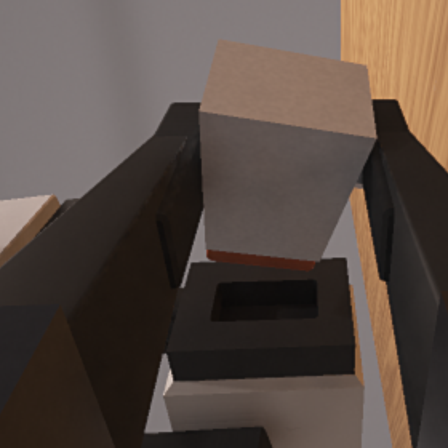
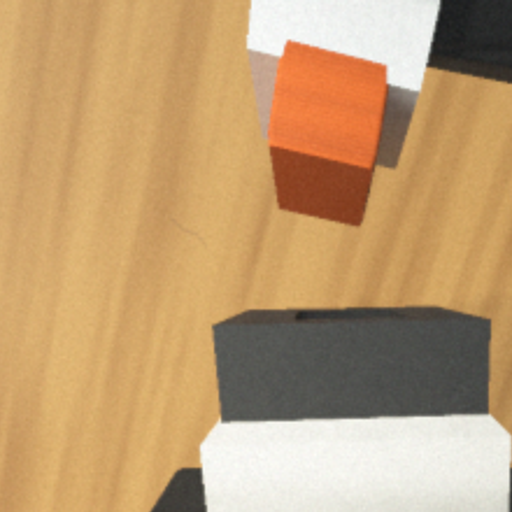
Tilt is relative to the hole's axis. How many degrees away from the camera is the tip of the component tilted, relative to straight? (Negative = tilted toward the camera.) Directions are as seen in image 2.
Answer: -12°
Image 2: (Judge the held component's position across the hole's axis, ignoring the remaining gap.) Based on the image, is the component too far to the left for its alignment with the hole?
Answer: Yes
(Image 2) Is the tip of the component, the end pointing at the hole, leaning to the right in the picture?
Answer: No
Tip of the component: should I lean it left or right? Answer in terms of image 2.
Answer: Right.
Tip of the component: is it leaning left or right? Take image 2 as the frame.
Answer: Left.
